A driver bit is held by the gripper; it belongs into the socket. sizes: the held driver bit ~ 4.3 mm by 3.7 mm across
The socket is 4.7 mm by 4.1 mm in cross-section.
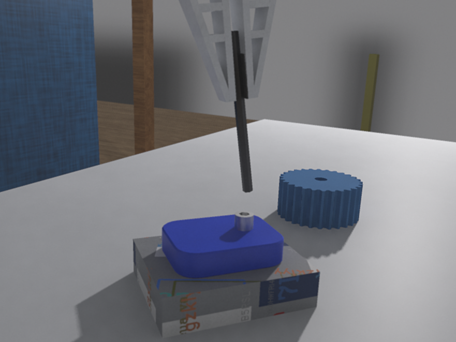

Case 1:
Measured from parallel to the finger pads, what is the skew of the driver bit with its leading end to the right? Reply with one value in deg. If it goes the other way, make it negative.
0

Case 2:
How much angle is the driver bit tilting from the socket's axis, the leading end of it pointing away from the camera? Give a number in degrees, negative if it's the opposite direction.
3

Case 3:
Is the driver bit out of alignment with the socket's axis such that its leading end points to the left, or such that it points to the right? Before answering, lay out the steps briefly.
Leading end at (247, 191)
50 mm back along its center line: (236, 68)
If it were straight, that would be at (253, 67)
The difference has a component of 17.5 px to the left
At about 2.61 px/mm, that's 17.5 / 2.61 = 6.7 mm
Its tail end leans asin(6.7 / 50) = 8° that way, so its leading end points to the right
Answer: Right

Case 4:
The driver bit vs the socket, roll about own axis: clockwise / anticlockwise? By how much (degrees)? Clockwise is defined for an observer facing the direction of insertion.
Hard to tell from this view: probably between 23 degrees clockwise and 23 degrees anticlockwise. I'd look again from closer, or from another side.
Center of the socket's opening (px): (244, 213)
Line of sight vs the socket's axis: 70 degrees
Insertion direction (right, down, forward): [-0.05, 0.96, 0.28]
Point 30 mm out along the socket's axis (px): (247, 143)
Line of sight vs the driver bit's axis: 70 degrees
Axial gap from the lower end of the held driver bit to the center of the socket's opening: 10.0 mm
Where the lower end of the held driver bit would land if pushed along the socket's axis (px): (246, 213)
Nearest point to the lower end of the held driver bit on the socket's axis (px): (245, 191)
